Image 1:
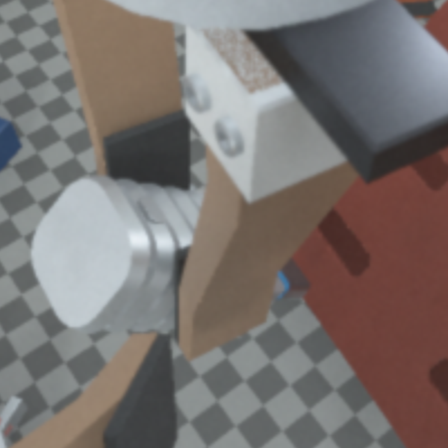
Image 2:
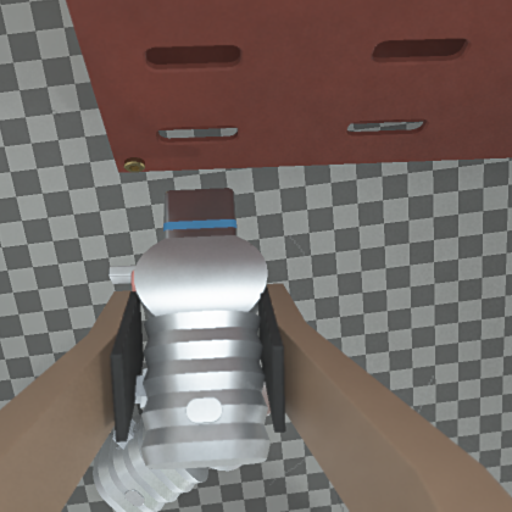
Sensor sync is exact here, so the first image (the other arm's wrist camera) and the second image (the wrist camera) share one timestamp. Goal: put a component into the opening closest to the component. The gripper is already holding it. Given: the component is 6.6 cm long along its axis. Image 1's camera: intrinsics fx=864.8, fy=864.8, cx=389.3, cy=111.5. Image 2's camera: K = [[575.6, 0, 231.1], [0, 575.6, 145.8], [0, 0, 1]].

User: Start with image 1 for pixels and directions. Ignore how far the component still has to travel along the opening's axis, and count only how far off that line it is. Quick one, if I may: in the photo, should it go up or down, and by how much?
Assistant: Up, 7.8 mm

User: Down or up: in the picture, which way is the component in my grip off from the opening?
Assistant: down

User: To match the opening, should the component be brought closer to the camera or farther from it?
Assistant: Closer

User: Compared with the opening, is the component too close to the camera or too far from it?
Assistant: Too far
